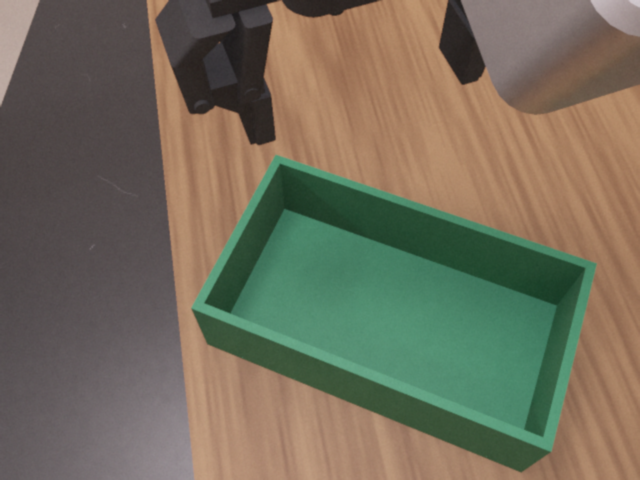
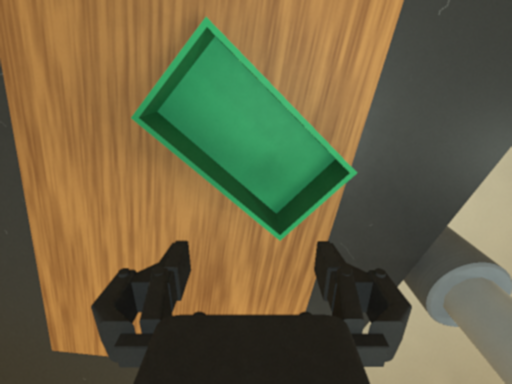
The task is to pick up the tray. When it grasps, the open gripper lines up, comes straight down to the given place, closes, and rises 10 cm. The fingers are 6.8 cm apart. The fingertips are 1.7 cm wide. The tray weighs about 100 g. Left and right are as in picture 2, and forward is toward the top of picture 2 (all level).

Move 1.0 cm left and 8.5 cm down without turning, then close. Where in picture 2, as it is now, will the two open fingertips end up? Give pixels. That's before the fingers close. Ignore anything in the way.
(200, 194) and (282, 194)

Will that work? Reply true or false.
true

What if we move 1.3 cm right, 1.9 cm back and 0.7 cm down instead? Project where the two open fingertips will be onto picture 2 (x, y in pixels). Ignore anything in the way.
(217, 274) and (331, 275)

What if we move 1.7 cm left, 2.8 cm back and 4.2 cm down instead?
(183, 252) and (276, 252)

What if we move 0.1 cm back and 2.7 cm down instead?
(199, 231) and (306, 231)

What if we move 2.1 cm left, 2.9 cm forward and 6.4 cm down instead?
(176, 168) and (271, 169)
